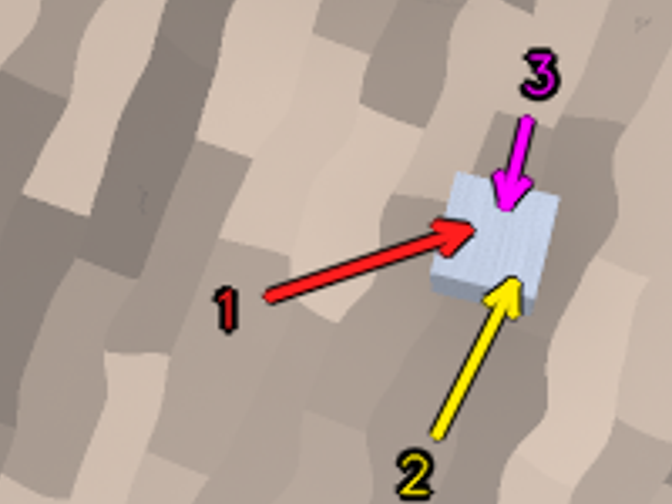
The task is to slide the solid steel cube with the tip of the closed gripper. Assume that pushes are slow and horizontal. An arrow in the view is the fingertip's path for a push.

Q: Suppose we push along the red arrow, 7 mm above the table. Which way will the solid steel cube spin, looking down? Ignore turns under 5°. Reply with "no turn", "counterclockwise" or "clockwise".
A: clockwise
